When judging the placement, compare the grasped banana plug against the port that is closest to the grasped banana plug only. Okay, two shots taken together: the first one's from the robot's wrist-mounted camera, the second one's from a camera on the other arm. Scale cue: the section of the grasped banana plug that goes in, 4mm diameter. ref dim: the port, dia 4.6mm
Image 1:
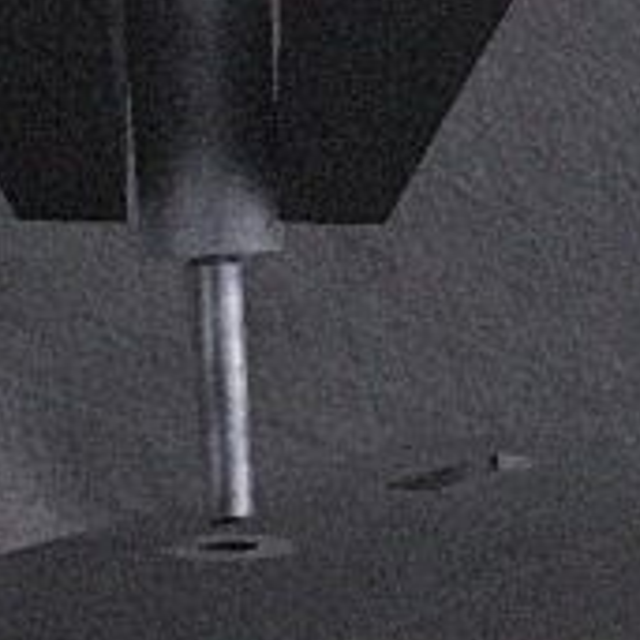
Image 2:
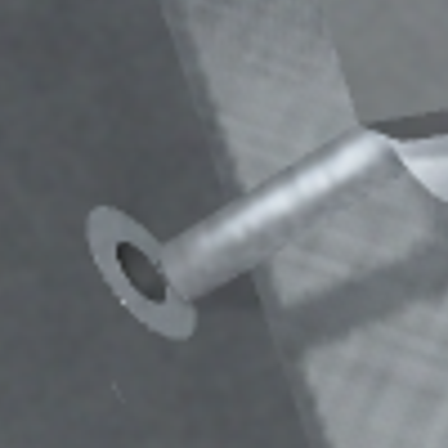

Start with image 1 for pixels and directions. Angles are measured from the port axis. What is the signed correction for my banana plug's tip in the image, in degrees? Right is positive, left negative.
-2.5°

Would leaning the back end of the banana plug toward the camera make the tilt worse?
No

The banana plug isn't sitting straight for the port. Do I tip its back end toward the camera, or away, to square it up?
Toward

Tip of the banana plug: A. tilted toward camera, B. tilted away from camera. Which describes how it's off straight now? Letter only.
A

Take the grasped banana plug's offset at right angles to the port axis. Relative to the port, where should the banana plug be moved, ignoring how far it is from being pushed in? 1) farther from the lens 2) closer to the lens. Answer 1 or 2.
2

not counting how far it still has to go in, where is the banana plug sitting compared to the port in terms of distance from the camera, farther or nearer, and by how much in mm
farther, 1 mm
